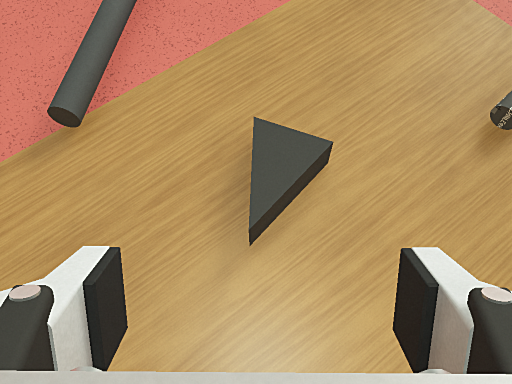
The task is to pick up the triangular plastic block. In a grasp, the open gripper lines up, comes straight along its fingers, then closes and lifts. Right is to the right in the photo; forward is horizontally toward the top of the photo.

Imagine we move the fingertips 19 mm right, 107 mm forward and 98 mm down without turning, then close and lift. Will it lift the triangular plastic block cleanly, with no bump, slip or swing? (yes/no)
yes

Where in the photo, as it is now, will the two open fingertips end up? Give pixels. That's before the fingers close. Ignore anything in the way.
[237, 139] and [352, 139]

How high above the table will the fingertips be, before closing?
19 mm

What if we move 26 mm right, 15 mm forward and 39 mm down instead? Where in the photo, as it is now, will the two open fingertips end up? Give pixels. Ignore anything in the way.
[245, 276] and [437, 277]

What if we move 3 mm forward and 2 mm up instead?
[124, 274] and [396, 275]
